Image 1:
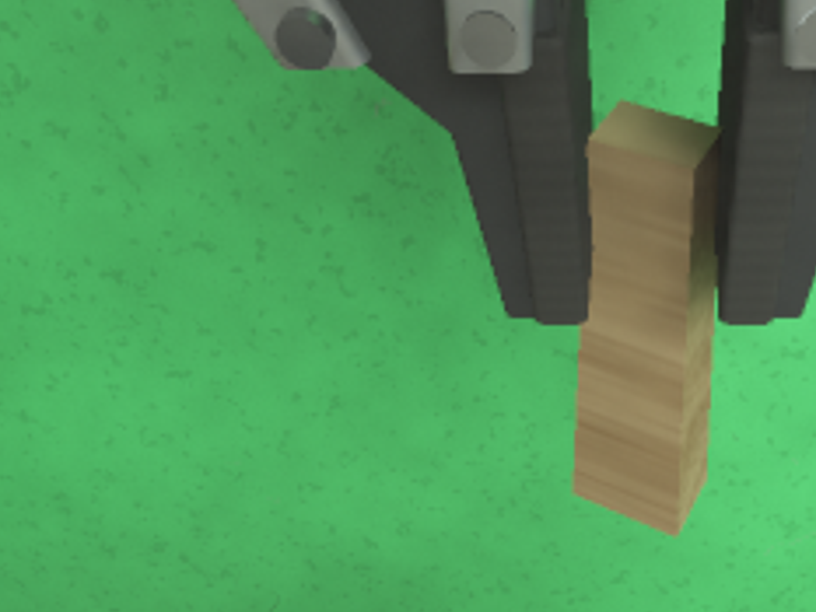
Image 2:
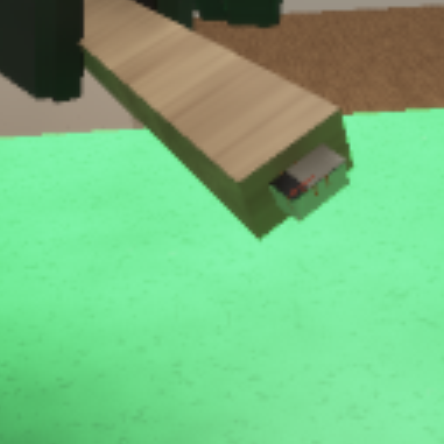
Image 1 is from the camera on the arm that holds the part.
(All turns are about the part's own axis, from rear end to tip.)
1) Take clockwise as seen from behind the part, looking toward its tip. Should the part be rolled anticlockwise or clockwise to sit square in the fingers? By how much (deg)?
Anticlockwise, 24°
